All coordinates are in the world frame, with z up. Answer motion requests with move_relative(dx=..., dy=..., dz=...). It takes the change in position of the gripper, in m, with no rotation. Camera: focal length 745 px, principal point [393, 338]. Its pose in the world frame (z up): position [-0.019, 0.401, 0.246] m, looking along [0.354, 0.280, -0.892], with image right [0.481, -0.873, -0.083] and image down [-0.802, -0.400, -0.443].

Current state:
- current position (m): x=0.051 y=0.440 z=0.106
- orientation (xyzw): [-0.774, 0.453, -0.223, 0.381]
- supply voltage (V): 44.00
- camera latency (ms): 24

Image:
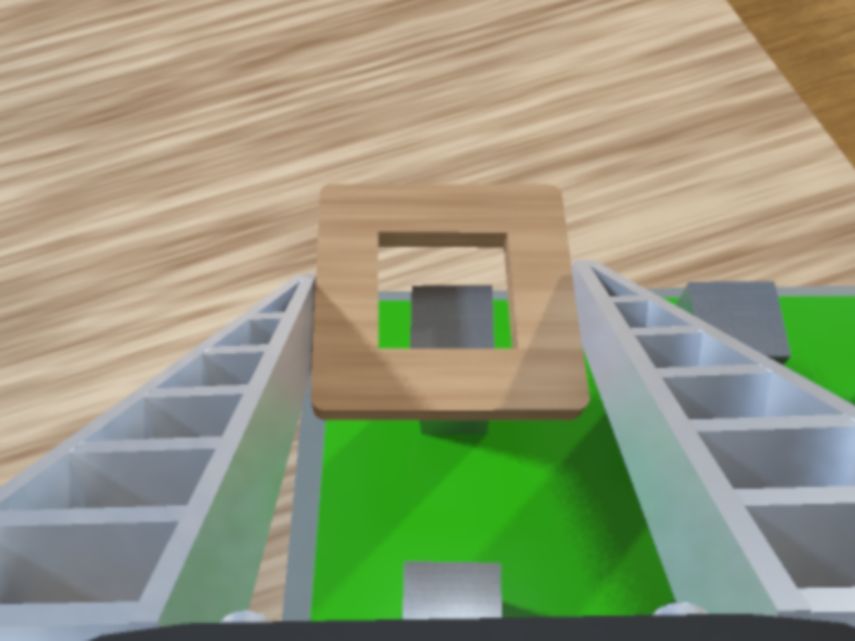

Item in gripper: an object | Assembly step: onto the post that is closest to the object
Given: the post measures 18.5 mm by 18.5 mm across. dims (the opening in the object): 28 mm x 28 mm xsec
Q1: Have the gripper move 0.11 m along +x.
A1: move_relative(dx=0.110, dy=0.000, dz=0.000)
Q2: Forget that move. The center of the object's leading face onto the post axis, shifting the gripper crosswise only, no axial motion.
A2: move_relative(dx=0.001, dy=-0.002, dz=0.000)
